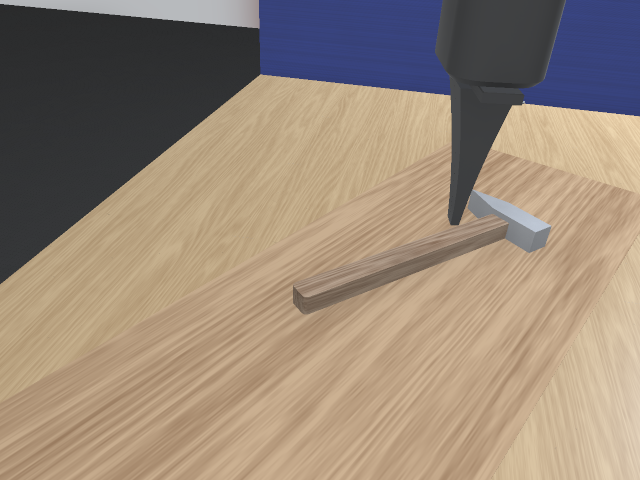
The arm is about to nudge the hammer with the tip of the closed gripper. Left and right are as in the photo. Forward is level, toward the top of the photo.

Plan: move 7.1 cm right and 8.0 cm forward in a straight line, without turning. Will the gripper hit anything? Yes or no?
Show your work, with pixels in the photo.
Path of the gripper's tip: (452, 222) to (517, 174)
Height above the table: 6.8 cm to 6.8 cm
Nothing is in the way.
Answer: No
